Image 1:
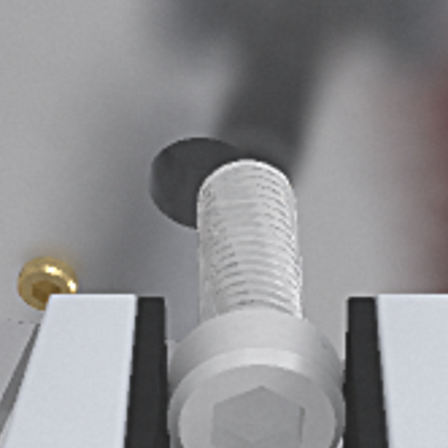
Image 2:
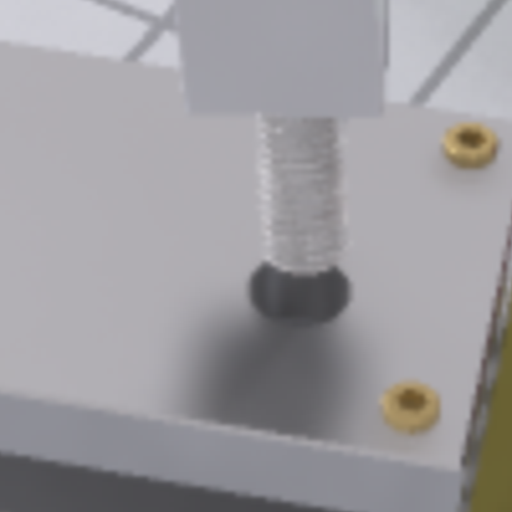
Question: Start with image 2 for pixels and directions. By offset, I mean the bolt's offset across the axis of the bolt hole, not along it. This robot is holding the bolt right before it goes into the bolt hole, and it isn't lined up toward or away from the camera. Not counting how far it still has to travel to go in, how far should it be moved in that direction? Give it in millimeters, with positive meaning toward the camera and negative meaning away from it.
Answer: +3.5 mm
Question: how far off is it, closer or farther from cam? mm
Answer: farther, 3.5 mm
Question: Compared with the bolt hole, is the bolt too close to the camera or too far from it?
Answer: Too far
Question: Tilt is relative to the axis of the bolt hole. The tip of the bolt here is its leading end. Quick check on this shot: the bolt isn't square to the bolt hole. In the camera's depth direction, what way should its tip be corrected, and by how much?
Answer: Away from the camera, 7°
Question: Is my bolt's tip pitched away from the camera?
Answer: No.
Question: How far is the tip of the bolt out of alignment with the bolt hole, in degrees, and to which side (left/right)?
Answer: 4 degrees, right
